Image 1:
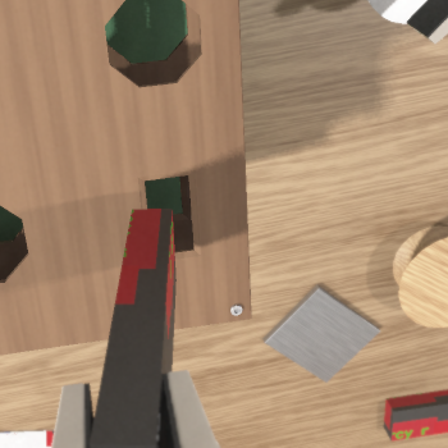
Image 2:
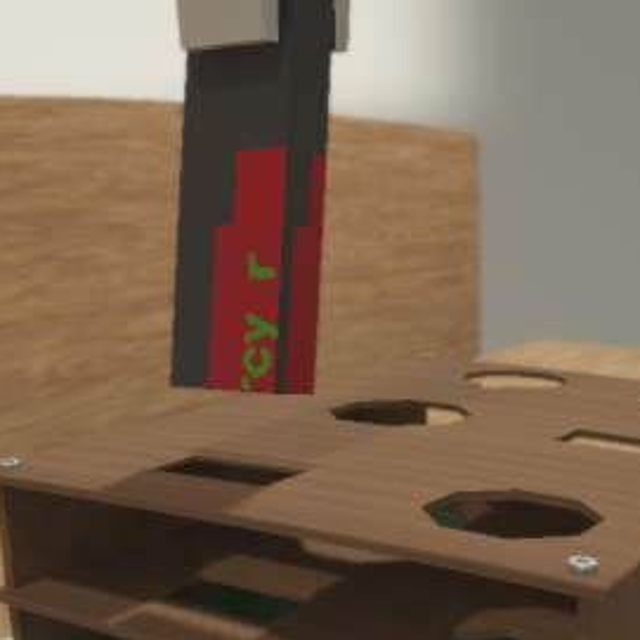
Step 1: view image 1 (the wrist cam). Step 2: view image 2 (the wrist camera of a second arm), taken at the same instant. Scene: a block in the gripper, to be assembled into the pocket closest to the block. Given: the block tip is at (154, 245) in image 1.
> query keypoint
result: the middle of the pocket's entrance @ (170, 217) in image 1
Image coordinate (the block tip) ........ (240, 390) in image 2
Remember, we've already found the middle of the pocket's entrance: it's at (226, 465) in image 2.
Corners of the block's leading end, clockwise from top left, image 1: (132, 208), (172, 207), (176, 279), (138, 280)
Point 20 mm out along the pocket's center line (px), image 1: (179, 250)
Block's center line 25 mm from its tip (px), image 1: (149, 295)
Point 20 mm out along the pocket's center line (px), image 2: (221, 360)
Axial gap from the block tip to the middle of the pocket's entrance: 13.3 mm
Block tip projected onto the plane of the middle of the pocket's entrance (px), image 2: (243, 457)
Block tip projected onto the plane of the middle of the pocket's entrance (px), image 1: (150, 223)
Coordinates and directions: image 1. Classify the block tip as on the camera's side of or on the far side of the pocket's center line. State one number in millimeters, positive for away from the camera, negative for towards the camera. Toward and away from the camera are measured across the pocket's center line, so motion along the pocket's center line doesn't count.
0.4
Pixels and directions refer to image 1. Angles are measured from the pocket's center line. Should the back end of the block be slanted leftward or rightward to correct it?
It should be slanted rightward.
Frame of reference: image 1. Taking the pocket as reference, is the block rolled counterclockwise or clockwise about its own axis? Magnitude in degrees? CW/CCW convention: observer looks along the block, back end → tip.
2° clockwise
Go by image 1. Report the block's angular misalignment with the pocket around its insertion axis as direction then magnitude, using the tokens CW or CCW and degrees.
CW 2
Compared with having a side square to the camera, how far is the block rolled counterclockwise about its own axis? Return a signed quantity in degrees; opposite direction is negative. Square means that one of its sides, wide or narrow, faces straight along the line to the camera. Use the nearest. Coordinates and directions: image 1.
9
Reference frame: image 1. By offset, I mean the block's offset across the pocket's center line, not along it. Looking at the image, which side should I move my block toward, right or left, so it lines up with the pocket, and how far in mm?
Right, 6.8 mm
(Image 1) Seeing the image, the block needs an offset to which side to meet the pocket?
The right
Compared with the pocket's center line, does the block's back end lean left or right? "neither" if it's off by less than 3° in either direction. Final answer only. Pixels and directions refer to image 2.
Right
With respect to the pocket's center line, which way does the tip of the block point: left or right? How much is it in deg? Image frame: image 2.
6° left
